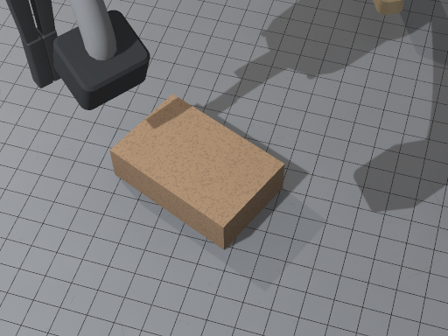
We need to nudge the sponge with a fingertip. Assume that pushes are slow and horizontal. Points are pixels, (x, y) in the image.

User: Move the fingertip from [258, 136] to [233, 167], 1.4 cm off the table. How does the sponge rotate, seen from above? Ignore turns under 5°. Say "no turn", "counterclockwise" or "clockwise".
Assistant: clockwise
